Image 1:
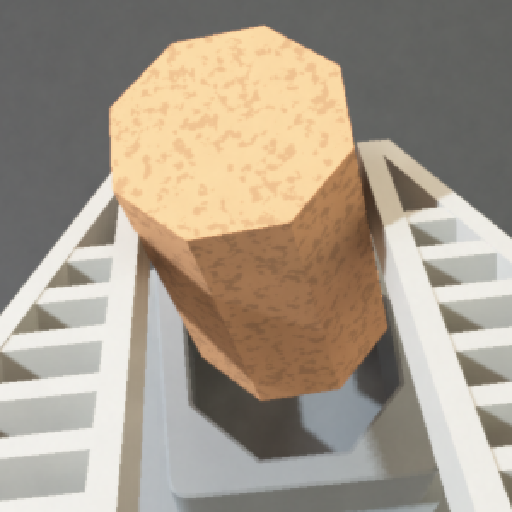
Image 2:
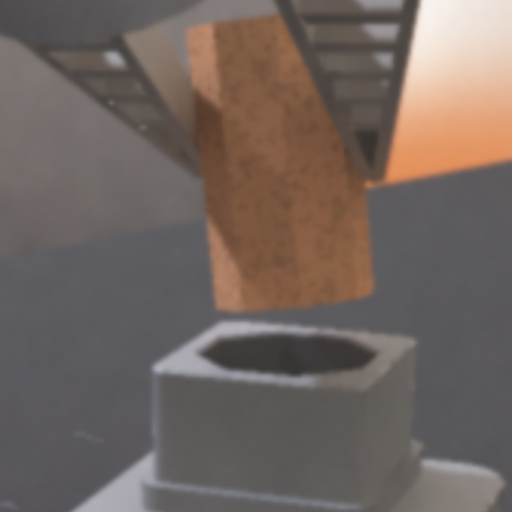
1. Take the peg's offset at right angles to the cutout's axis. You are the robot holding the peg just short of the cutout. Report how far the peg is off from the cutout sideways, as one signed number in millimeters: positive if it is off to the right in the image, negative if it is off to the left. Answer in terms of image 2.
+1.0 mm

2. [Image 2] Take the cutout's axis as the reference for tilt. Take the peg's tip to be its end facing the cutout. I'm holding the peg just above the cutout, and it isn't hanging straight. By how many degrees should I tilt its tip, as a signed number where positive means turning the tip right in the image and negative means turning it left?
-6.7°

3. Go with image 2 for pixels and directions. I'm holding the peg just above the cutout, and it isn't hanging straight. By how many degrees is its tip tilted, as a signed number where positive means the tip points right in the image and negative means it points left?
6.7°

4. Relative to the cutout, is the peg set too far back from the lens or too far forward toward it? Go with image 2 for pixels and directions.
Too far back from the lens, 2.9 mm.

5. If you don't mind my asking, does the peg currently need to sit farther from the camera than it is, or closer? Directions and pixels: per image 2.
closer

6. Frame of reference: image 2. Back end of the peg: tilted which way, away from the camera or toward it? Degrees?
Away from the camera, 7.4°

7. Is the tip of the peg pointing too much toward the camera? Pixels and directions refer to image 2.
Yes

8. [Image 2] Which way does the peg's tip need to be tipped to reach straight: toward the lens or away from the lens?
Away from the lens, by 7.4°.
